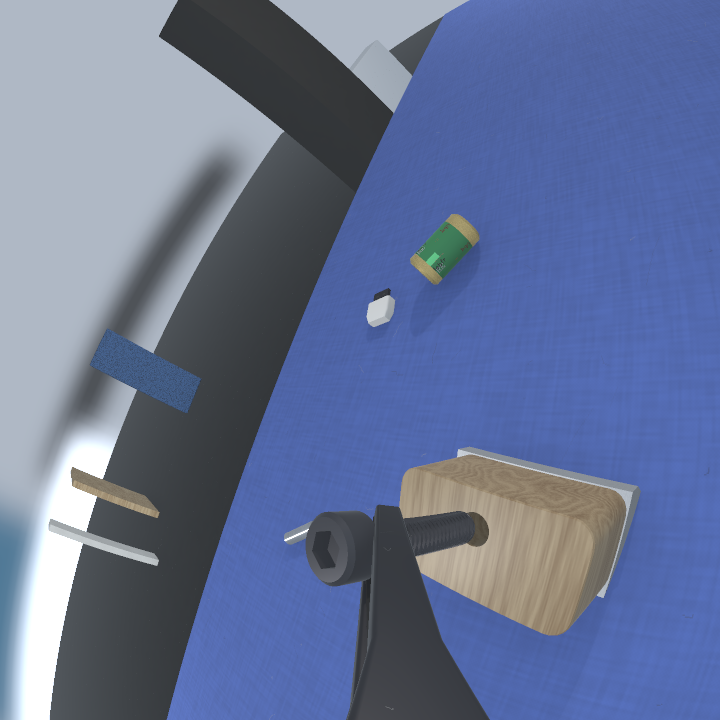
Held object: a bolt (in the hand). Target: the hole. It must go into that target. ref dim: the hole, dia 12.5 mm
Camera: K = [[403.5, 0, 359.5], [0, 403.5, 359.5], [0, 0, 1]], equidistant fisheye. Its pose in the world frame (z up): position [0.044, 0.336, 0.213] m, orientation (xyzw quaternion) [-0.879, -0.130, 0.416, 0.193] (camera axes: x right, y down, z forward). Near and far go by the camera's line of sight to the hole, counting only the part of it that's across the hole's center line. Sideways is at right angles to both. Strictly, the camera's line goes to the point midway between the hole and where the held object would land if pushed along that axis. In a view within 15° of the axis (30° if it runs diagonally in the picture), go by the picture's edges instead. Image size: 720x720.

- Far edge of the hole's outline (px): [460, 535]
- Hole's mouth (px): [473, 529]
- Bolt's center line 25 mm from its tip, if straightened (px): [409, 549]
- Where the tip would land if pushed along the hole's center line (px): [463, 526]
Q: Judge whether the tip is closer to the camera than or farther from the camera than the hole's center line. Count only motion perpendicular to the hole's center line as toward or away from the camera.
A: Farther
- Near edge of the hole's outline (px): [487, 523]
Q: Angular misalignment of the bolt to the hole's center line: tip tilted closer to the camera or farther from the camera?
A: Farther
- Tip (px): [461, 527]
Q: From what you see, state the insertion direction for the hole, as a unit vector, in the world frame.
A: [0.00, 0.42, -0.91]
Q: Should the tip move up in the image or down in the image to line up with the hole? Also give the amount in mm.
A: 2 mm down
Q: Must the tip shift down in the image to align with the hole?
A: Yes
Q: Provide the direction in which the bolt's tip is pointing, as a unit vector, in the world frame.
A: [-0.04, 0.25, -0.97]
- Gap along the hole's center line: 1 mm
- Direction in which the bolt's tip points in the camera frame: [0.73, 0.21, 0.65]
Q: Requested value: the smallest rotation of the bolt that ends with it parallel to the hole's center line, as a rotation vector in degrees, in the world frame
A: [10, -2, -1]
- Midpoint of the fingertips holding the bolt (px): [380, 537]
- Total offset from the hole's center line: 4 mm
